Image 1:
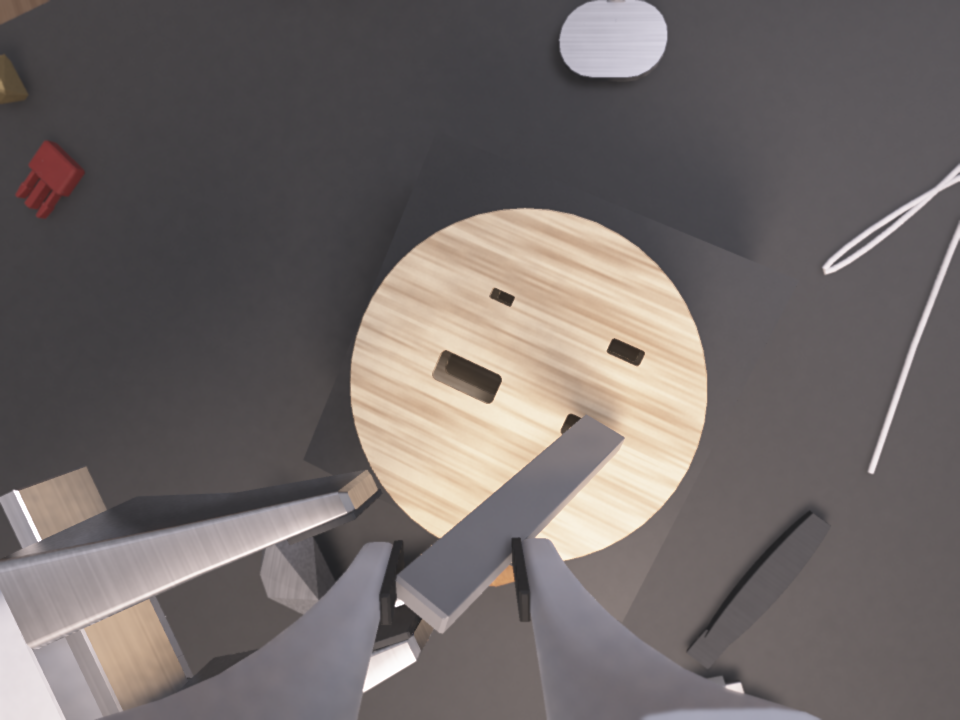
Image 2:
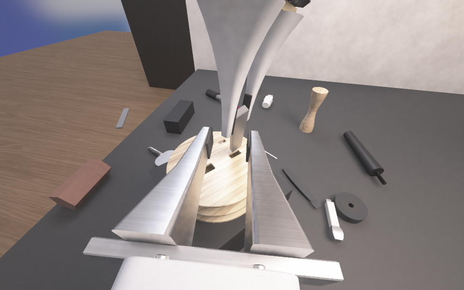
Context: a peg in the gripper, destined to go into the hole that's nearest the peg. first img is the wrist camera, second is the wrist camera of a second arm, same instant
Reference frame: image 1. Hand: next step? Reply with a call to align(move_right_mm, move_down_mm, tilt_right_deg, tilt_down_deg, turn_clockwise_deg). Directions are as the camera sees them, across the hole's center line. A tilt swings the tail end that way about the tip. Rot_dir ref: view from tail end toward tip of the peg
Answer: align(-4.6, 1.7, 24, -14, 0)
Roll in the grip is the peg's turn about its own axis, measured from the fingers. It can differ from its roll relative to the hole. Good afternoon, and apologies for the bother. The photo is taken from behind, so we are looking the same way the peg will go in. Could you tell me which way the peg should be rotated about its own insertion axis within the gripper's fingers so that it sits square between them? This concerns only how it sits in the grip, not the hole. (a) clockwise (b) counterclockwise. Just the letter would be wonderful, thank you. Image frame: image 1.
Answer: b
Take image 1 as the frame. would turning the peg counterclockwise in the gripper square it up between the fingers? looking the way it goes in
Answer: yes
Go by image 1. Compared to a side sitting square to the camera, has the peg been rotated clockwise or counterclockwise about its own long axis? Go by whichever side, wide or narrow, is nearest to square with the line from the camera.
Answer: counterclockwise
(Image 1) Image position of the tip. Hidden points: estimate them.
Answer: [603, 431]
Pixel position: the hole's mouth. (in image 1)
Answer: [586, 433]
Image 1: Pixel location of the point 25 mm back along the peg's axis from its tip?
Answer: [562, 470]
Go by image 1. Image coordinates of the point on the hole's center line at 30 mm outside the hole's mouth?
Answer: [585, 456]
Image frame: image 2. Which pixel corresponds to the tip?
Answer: [235, 147]
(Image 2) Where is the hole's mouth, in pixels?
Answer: [234, 154]
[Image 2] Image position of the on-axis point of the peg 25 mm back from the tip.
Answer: [236, 140]
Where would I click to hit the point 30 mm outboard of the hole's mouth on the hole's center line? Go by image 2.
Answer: [235, 133]
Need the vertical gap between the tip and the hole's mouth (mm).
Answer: 5.2
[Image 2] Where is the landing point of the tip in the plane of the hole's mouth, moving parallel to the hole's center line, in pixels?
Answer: [235, 151]
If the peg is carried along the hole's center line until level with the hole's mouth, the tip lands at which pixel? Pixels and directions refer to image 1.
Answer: [602, 428]
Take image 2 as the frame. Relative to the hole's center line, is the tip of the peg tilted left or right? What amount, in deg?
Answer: 1 degree left
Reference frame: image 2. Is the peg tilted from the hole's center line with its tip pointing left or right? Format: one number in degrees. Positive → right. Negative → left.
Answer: -1
